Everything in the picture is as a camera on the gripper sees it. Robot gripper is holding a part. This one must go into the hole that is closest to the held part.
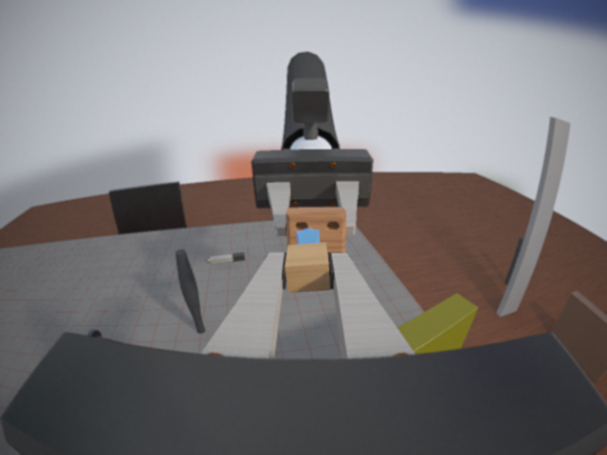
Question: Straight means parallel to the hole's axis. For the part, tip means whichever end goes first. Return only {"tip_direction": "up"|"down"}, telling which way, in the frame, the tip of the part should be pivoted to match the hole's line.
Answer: {"tip_direction": "down"}
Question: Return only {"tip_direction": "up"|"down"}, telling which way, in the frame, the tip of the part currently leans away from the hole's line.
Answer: {"tip_direction": "up"}
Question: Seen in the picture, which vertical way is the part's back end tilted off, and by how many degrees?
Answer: Down, 8°
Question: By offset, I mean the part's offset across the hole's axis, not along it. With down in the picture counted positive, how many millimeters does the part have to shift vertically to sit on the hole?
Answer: 3 mm
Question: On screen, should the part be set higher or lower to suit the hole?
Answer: lower
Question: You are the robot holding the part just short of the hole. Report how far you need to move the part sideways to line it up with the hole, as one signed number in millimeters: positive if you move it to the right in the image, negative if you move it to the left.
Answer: -4 mm
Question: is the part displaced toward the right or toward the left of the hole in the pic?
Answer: toward the right
